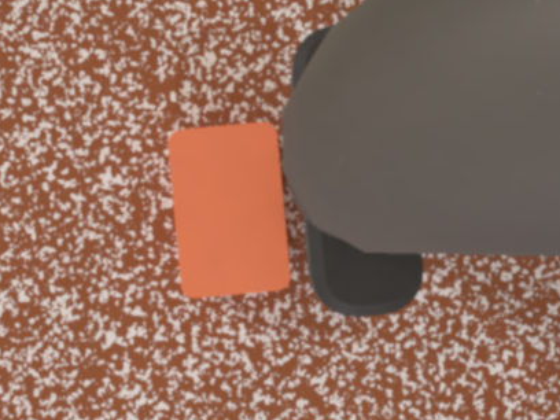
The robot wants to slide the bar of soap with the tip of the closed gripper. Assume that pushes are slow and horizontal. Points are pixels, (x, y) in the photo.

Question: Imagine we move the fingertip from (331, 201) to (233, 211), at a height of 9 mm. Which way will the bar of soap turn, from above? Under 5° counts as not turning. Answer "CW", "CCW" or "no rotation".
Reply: no rotation
